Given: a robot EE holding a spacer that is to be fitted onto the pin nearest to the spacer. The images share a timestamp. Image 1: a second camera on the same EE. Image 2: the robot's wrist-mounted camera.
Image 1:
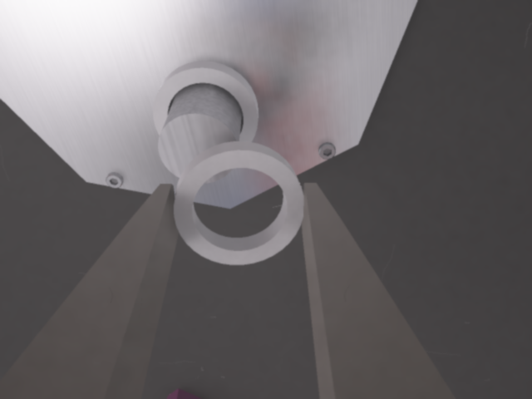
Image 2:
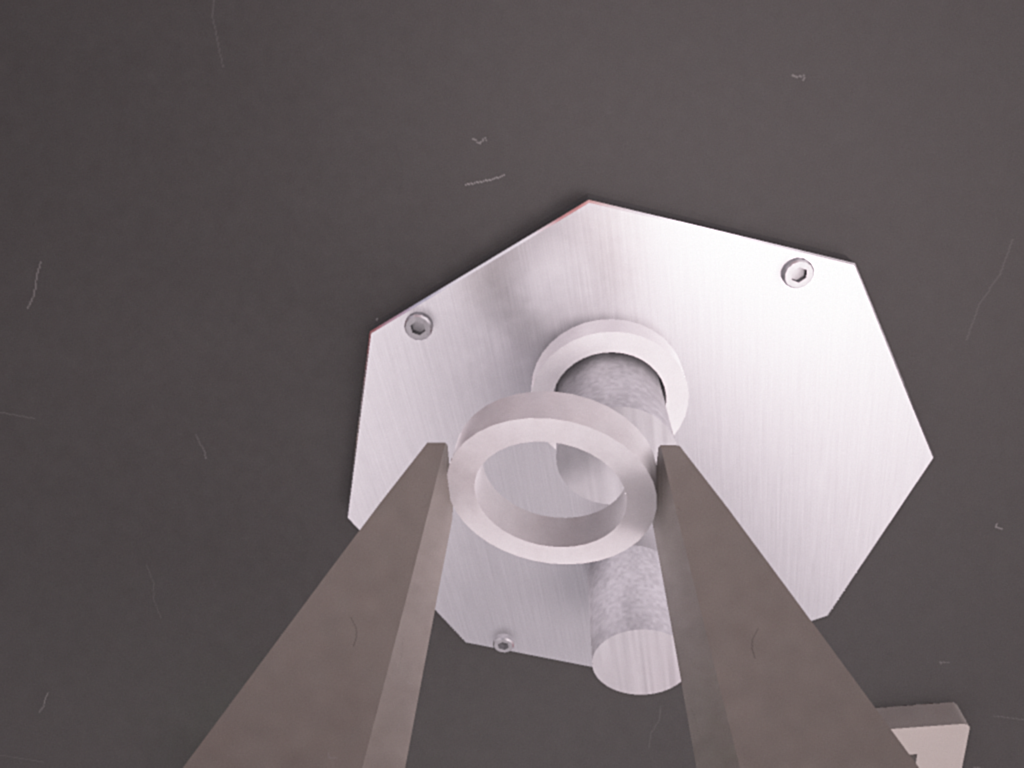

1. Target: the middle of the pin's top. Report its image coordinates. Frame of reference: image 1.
(198, 150)
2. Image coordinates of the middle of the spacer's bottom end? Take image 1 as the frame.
(238, 199)
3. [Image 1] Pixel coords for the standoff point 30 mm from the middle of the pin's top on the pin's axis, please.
(183, 212)
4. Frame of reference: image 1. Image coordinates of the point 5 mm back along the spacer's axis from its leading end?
(239, 208)
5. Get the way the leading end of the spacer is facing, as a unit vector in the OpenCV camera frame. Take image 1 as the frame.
[-0.12, -0.46, 0.88]
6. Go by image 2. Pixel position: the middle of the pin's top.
(616, 457)
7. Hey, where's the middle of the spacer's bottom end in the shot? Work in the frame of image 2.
(554, 468)
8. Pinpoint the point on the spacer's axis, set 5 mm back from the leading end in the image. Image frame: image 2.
(550, 489)
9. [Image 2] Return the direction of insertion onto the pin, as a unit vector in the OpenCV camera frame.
[0.06, -0.50, 0.87]
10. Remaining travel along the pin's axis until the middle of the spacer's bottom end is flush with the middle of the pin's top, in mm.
14.3 mm
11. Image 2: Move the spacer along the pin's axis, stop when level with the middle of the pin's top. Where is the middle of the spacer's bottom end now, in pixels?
(554, 424)
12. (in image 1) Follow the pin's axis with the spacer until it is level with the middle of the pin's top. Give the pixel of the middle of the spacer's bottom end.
(240, 172)
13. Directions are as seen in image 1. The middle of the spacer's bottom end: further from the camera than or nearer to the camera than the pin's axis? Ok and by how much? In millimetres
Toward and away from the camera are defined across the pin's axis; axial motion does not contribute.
5.3 mm further
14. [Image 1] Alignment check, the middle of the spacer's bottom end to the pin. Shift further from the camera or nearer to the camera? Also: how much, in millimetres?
5.3 mm nearer
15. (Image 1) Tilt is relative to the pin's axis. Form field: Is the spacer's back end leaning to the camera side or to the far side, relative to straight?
The back end leans 9° to the camera side.
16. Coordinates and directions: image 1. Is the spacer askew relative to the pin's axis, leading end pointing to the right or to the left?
left
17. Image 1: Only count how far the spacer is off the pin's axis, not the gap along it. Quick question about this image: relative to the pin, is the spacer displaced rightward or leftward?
It's displaced rightward.
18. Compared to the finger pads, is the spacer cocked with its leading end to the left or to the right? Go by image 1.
left
